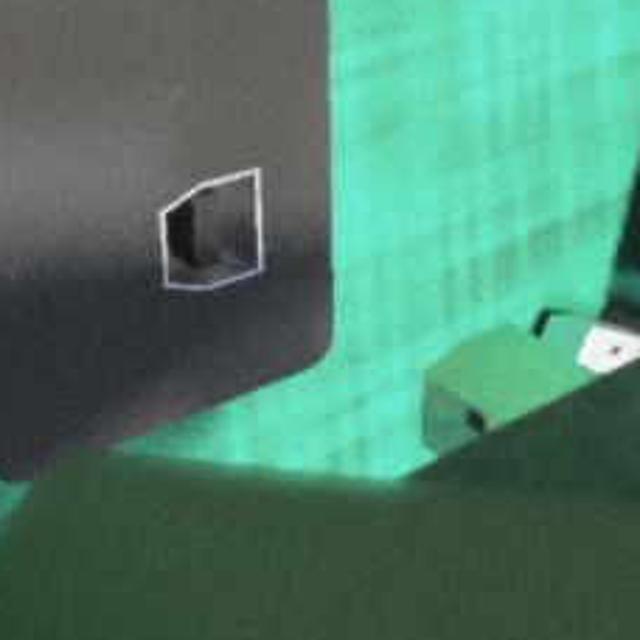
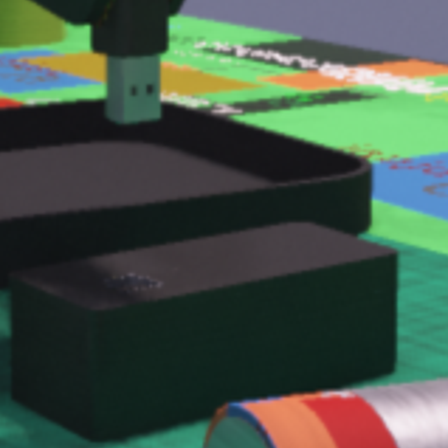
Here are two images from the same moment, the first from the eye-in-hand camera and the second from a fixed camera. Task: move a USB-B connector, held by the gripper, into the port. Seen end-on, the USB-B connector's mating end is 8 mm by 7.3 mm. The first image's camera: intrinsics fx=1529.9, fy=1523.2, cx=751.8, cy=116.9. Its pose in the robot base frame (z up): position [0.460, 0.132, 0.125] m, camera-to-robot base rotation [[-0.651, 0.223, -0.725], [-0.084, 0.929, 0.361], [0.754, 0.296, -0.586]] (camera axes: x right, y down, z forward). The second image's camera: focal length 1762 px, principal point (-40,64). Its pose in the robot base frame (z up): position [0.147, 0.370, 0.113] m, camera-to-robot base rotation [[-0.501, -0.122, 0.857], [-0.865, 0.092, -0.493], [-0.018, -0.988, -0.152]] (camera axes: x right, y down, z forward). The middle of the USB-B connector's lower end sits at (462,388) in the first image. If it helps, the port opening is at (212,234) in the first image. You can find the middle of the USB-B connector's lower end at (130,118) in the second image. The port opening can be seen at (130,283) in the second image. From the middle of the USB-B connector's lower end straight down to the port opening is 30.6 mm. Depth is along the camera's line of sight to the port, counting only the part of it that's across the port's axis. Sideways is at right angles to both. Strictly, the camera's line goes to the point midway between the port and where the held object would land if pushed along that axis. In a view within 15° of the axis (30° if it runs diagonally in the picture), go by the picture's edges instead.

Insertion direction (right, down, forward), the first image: [-0.75, -0.30, 0.59]
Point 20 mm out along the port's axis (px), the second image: (130,175)
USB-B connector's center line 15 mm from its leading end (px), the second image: (129,36)
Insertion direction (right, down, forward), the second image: [0.02, 0.99, 0.15]
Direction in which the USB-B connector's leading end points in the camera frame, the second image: [0.02, 0.99, 0.16]
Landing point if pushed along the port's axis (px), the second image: (130,283)
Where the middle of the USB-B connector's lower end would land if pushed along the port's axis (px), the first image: (214,234)
